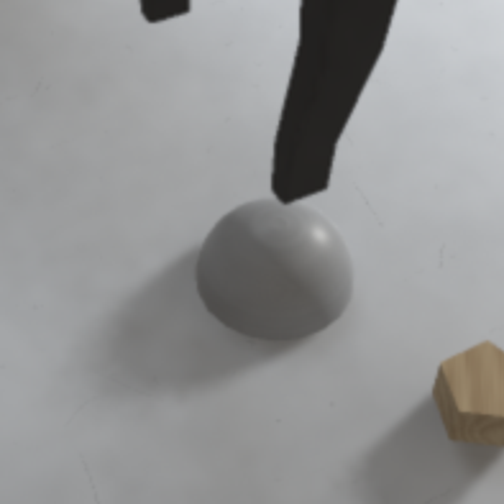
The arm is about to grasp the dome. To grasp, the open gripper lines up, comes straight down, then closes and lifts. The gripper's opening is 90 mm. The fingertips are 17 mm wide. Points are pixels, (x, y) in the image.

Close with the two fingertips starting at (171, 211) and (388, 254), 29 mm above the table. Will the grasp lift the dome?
No.
